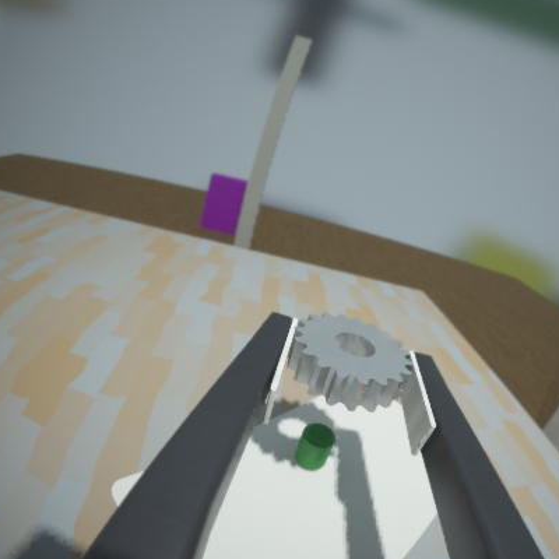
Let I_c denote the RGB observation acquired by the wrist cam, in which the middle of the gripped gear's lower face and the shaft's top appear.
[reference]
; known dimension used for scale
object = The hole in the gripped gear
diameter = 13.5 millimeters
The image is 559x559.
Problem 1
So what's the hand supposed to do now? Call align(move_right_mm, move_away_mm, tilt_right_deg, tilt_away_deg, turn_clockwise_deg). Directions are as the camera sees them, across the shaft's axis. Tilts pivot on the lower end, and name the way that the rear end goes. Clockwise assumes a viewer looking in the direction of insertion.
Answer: align(0.1, 0.1, 0, 0, 0)
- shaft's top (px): (320,432)
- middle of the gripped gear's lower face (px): (345,370)
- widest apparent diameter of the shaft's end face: 24 px
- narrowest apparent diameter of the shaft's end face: 17 px
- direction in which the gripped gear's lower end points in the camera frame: [-0.31, 0.90, 0.31]
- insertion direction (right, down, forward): [-0.31, 0.90, 0.31]
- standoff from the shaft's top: 3.10 cm
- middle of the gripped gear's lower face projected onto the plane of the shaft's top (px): (320,432)
